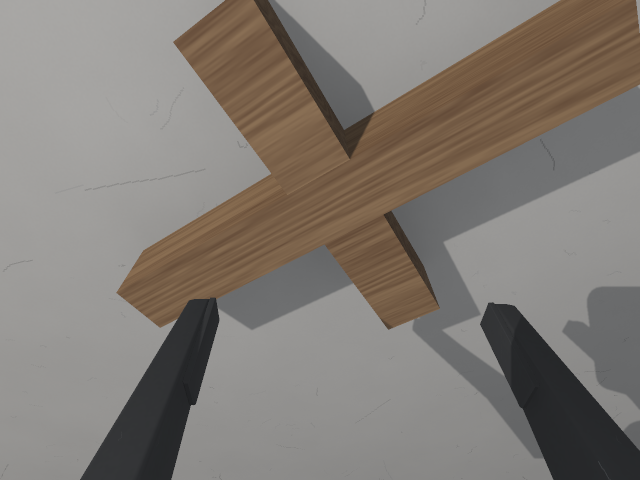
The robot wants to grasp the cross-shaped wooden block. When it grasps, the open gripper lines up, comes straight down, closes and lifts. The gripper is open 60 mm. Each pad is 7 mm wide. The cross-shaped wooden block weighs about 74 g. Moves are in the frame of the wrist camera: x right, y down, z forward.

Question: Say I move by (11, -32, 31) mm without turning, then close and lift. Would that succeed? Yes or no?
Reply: No

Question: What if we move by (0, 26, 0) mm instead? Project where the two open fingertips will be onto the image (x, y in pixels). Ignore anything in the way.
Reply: (218, 426) and (483, 428)

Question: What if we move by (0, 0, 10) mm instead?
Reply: (229, 301) and (466, 305)
